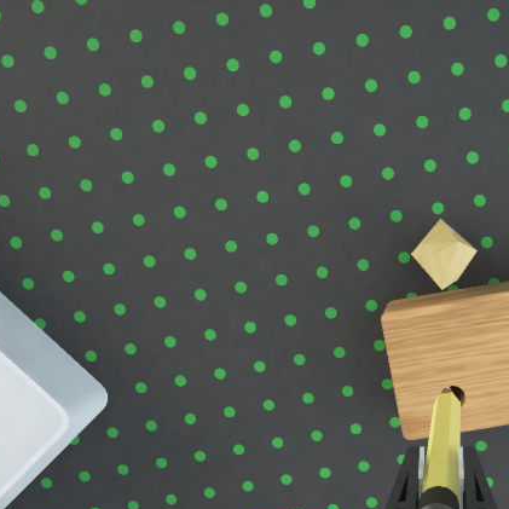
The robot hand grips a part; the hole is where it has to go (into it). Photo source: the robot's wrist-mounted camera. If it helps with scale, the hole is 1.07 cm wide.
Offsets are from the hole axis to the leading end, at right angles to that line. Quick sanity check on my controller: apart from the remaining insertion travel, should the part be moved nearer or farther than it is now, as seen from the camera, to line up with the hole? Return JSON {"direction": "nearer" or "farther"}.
{"direction": "farther"}
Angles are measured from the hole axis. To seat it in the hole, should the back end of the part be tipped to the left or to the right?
right
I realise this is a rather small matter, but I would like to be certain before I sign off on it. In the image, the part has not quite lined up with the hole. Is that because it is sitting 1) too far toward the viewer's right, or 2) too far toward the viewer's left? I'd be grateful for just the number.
2
